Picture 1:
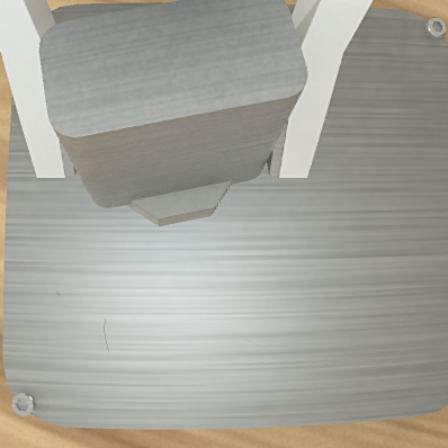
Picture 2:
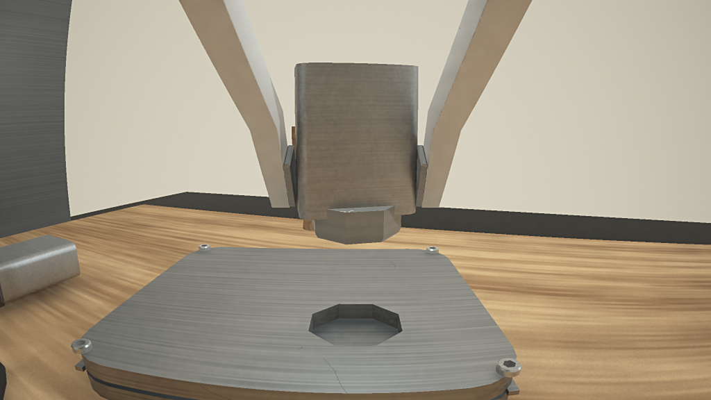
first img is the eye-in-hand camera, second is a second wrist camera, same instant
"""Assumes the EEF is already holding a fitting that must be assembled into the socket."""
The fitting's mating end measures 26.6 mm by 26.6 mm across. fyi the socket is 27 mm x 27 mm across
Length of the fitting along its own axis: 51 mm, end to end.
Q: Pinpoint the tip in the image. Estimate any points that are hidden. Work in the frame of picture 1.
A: [172, 162]
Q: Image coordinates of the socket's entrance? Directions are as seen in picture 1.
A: [172, 123]
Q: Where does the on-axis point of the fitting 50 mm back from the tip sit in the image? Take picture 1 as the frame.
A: [172, 60]
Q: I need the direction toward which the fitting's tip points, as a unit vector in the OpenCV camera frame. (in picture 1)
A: [0.00, 0.28, 0.96]
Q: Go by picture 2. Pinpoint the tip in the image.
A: [355, 229]
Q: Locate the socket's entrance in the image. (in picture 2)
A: [355, 322]
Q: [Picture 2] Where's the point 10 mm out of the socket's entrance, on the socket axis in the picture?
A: [355, 292]
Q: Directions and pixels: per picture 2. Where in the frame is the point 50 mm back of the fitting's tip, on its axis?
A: [355, 69]
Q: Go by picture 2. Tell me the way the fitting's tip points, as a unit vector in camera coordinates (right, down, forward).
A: [0.00, 0.97, 0.24]
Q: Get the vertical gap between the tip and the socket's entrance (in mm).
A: 24.9 mm
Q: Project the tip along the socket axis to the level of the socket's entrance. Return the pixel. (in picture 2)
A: [355, 301]
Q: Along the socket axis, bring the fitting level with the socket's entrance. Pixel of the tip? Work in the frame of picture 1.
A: [172, 182]
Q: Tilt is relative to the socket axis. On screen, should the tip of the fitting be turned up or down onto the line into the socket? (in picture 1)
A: up
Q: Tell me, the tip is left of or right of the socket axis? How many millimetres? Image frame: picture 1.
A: 0.0 mm
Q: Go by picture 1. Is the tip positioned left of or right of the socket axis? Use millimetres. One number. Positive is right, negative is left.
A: 0.0
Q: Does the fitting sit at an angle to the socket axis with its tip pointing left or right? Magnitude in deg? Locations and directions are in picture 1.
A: 0°
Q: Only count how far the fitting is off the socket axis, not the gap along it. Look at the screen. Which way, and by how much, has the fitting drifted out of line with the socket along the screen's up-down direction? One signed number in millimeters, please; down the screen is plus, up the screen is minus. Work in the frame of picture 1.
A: +15.5 mm
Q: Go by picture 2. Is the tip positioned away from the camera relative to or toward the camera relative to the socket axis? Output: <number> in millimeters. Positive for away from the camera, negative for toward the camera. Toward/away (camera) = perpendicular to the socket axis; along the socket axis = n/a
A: 15.5
